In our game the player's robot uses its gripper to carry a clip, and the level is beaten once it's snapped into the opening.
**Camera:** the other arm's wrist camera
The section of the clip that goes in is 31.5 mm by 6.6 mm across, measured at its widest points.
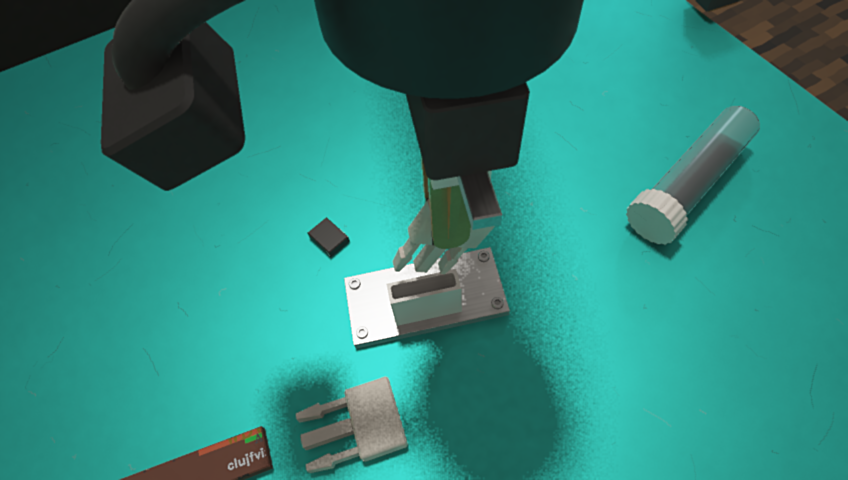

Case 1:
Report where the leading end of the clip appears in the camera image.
x=419, y=267
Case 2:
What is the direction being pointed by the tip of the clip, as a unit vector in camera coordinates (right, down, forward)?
[-0.43, 0.56, 0.70]
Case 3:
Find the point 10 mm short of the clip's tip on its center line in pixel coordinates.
x=428, y=256
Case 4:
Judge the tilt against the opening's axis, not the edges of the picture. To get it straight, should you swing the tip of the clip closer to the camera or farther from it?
farther
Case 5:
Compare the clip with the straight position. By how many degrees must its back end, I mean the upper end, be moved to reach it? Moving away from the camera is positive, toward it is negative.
-3°
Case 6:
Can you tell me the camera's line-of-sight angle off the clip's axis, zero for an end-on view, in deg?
41
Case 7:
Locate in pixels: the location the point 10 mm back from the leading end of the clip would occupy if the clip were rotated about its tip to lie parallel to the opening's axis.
x=417, y=257
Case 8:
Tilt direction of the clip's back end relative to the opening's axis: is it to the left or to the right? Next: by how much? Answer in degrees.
29 degrees right
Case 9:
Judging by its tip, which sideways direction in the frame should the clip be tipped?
Right
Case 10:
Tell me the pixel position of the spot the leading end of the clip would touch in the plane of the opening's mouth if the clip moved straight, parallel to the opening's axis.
x=420, y=275
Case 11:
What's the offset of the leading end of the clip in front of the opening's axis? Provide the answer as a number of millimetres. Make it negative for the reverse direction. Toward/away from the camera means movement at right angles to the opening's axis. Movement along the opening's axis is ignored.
-6.2
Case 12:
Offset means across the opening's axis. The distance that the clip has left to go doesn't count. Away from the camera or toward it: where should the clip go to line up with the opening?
Toward it
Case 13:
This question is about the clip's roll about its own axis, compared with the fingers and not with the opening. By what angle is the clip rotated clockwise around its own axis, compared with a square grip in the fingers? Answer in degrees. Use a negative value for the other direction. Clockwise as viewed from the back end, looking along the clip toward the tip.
0
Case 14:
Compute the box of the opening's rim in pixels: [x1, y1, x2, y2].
[390, 272, 457, 299]
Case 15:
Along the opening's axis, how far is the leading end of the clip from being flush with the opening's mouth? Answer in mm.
8.7 mm
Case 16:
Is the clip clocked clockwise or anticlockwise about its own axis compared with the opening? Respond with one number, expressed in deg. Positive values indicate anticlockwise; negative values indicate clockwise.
0
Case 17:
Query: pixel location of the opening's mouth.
x=423, y=286
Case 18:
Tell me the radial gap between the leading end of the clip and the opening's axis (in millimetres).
6.3
